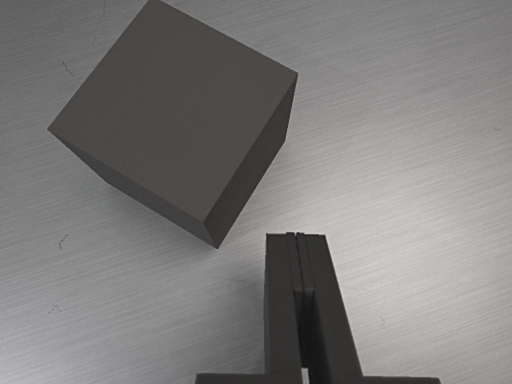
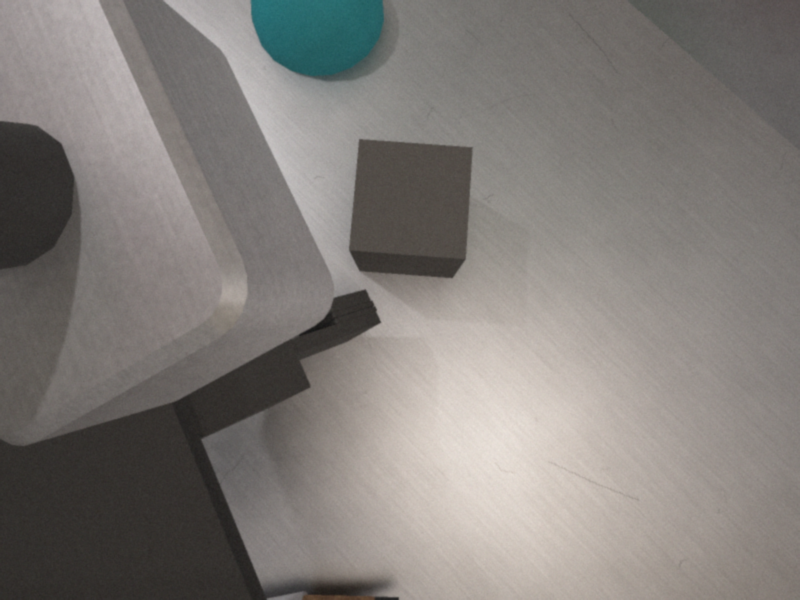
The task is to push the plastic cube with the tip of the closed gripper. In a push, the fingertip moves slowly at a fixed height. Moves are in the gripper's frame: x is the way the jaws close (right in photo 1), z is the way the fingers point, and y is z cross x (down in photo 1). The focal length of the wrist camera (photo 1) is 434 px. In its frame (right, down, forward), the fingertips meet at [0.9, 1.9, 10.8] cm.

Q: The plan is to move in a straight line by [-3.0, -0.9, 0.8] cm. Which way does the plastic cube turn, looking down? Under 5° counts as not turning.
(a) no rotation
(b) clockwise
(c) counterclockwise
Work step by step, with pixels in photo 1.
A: The push goes from [292, 268] to [175, 220].
In photo 1, it goes mostly left.
The center of mass is at [188, 135]. Projected to the push's height, it's at [186, 130].
The push's line passes below the center of mass.
Pushing left, below the center of mass, turns it clockwise.
Answer: b

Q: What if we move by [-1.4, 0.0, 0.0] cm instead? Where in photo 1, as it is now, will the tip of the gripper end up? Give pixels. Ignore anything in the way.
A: [236, 267]

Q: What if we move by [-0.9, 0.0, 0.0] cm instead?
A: [256, 267]
